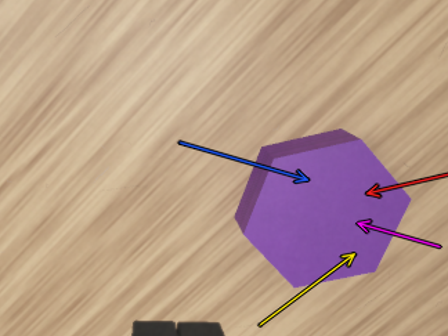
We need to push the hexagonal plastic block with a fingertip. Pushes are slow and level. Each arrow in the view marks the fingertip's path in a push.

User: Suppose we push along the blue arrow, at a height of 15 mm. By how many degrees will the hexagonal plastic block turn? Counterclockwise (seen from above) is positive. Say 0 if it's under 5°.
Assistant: -13
